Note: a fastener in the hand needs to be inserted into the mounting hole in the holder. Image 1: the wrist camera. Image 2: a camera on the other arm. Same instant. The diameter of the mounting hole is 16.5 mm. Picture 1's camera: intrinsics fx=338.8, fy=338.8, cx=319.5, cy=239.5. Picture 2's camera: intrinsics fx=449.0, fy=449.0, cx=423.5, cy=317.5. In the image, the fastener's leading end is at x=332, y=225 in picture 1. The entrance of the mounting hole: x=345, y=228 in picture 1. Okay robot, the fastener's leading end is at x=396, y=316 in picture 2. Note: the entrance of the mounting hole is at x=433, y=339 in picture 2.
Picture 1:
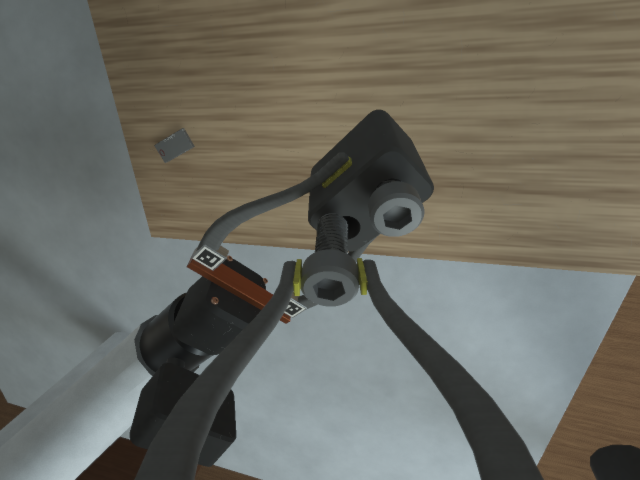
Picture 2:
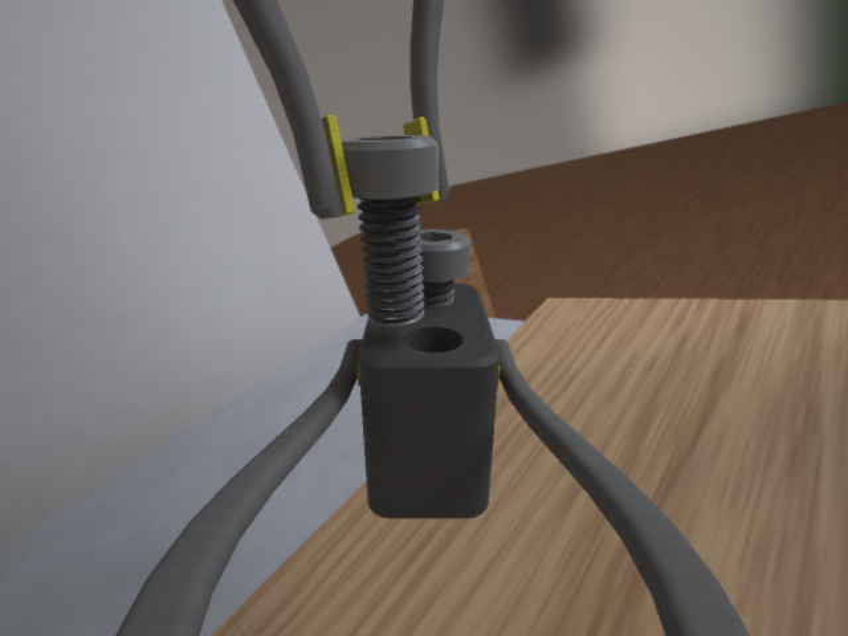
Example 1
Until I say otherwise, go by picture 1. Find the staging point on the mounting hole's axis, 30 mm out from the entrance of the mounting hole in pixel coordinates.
x=348, y=265
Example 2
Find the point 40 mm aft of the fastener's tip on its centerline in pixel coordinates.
x=329, y=280
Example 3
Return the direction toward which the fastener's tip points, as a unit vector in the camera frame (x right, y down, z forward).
[0.06, -0.63, 0.77]
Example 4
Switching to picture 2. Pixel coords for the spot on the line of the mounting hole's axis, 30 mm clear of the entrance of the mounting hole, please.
x=435, y=232
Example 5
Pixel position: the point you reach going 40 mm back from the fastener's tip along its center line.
x=385, y=162
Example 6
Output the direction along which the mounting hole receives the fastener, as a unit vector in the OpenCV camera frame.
[0.00, 0.92, 0.40]
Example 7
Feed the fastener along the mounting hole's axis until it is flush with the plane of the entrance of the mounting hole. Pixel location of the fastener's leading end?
x=396, y=338
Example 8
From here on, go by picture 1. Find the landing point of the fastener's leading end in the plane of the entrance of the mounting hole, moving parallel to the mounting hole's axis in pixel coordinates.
x=332, y=217
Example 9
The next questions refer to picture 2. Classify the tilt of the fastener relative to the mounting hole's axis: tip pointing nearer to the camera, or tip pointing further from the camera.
Further
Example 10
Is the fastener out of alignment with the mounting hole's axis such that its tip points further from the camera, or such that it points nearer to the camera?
Further
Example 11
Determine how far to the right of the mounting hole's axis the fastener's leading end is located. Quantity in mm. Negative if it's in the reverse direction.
-10.4
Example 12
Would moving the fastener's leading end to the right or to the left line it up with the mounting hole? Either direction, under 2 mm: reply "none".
Right
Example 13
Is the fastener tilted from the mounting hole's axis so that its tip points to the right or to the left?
Right
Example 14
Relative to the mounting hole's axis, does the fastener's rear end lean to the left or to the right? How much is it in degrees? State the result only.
Left, 2°
